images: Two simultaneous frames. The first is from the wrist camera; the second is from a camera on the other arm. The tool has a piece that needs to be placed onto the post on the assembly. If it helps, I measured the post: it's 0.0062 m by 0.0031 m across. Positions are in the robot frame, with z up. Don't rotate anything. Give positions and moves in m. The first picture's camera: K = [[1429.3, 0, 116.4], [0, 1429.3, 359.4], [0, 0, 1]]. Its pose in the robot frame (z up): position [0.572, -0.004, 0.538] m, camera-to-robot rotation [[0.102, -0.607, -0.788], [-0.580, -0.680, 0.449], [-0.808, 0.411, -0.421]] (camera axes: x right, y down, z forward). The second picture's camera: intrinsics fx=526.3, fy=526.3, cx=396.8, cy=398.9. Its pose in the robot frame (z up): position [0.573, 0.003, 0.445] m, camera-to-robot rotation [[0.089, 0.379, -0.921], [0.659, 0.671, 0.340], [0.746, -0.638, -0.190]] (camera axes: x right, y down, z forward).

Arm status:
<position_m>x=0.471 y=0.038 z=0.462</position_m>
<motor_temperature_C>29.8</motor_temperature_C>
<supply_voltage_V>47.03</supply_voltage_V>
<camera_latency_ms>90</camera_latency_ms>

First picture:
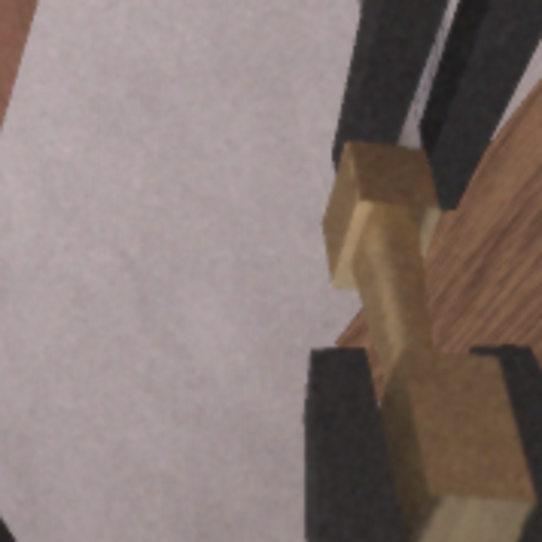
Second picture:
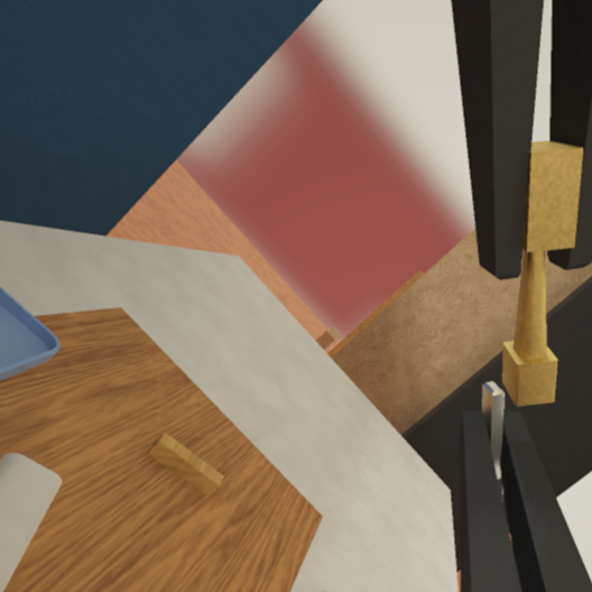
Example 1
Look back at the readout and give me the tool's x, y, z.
x=0.471 y=0.038 z=0.462
